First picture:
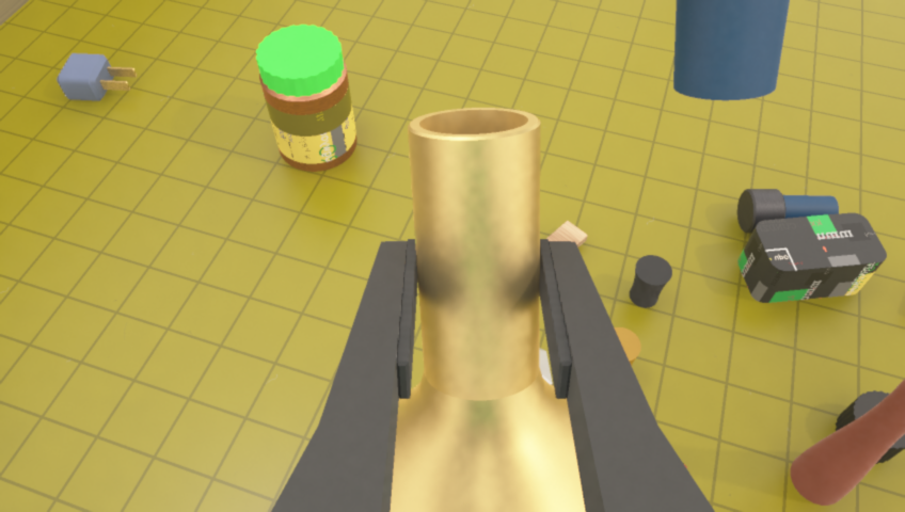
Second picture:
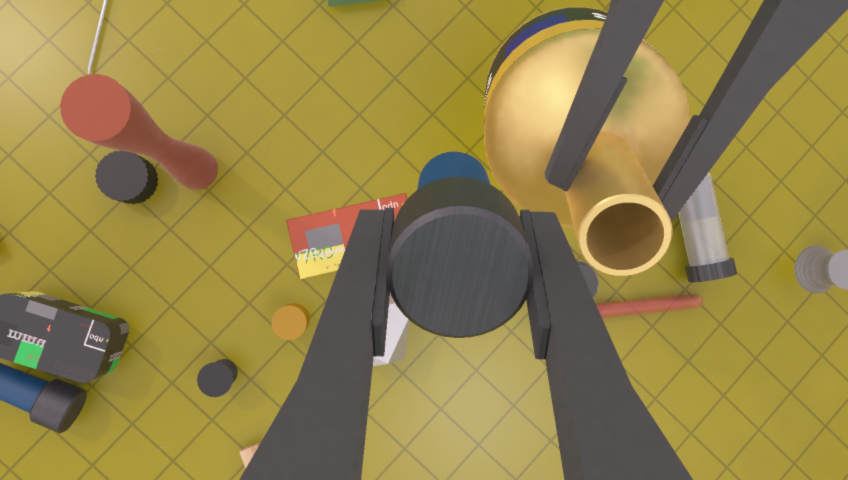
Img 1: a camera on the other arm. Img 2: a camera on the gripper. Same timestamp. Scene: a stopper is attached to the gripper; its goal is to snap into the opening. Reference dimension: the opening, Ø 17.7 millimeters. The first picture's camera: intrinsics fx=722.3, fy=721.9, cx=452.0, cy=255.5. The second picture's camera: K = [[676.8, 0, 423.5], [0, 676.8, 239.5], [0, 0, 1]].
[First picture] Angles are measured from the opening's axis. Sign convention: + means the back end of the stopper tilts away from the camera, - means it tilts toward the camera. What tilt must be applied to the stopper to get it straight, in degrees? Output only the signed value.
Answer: +5.4
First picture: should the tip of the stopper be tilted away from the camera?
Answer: no
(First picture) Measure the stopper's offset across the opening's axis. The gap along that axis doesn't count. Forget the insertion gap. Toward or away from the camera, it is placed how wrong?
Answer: Too far away from the camera
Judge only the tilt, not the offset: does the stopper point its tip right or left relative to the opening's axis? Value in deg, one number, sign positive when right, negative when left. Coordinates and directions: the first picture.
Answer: 1.3
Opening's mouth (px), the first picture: (473, 121)
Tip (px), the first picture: (723, 86)
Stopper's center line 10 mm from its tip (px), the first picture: (729, 24)
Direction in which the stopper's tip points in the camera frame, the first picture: [0.08, 0.88, 0.47]
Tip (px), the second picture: (453, 185)
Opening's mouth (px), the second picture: (624, 237)
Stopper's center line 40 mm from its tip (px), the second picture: (458, 260)
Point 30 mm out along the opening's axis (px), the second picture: (651, 305)
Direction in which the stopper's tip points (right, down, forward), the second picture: [0.02, -0.39, 0.92]
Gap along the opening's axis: 3 mm
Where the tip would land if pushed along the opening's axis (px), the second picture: (454, 181)
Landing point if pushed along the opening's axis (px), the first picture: (721, 104)
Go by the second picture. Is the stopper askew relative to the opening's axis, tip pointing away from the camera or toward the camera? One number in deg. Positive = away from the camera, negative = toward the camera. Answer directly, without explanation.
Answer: 2.7
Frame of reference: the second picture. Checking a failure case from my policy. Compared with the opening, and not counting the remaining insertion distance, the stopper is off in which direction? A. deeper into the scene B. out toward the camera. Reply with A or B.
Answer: B
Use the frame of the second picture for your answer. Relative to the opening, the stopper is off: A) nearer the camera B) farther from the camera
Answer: A
